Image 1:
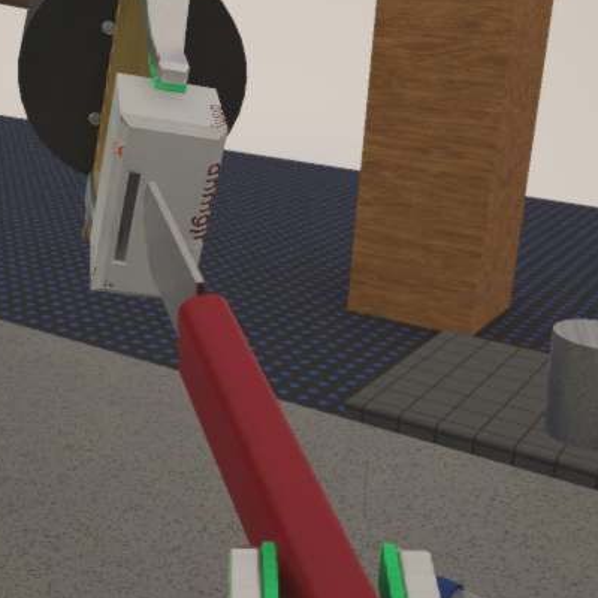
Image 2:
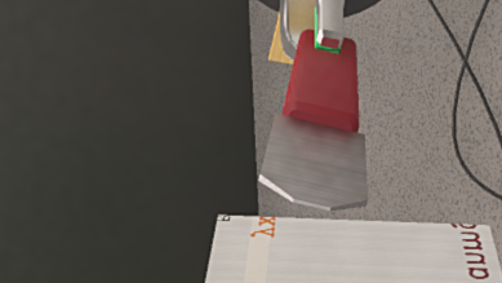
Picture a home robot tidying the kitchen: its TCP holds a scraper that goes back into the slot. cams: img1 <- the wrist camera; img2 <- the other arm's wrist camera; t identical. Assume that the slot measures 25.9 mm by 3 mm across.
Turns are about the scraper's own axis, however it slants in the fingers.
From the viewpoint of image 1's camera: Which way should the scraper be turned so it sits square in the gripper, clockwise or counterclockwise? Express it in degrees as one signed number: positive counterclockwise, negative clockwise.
1
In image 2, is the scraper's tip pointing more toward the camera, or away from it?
Toward
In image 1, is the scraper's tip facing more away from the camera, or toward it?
Away
